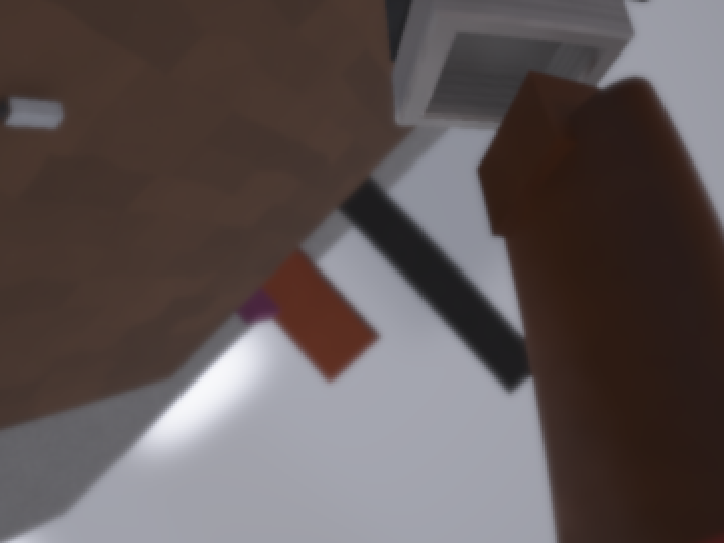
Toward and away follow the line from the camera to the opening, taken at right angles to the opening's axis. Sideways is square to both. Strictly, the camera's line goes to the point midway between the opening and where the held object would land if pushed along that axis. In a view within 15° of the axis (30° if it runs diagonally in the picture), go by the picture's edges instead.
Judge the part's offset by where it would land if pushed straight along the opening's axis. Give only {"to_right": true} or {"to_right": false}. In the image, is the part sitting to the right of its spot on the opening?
{"to_right": true}
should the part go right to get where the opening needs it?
no
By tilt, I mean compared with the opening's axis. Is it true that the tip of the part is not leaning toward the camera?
Yes
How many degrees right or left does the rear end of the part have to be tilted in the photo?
7° left.
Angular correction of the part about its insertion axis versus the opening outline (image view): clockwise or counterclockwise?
counterclockwise
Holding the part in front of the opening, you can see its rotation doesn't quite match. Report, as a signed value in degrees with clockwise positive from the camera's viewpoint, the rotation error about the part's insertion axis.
+8 degrees
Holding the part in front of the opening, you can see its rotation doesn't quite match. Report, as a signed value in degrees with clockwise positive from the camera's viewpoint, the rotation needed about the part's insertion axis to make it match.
-8 degrees
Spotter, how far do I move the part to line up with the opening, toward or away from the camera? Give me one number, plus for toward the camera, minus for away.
+2.0 mm
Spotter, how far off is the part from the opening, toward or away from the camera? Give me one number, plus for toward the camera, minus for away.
-2.0 mm
